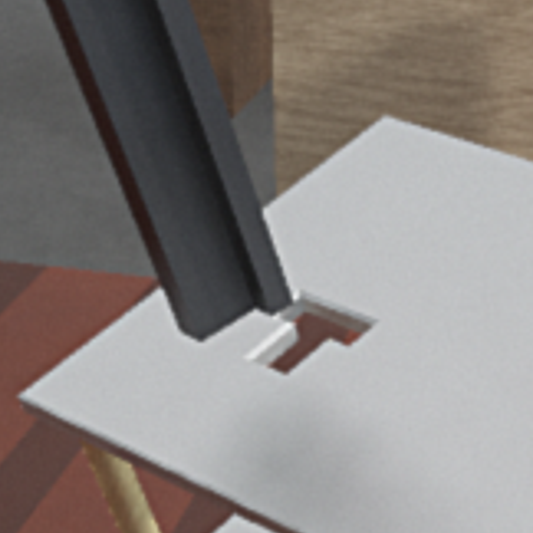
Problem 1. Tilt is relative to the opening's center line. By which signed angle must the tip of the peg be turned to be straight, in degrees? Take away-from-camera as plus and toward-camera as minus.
+8°
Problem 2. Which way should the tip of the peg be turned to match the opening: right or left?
Left
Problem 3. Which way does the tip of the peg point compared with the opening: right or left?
Right
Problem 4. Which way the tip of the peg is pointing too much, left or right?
It points too much to the right.
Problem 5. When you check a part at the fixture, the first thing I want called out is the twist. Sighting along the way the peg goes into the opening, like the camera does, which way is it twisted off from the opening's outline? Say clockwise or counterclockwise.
clockwise
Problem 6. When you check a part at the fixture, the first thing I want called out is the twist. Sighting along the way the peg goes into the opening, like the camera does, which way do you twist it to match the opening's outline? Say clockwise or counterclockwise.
counterclockwise
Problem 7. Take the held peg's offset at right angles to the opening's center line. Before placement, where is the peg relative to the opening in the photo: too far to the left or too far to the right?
It's too far to the left.
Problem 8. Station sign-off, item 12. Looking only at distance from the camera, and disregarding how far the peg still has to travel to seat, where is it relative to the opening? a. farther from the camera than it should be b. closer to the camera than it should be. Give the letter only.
b
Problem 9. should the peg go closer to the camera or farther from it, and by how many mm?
farther from the camera, 7.1 mm
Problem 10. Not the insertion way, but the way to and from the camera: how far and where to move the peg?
7.1 mm farther from the camera
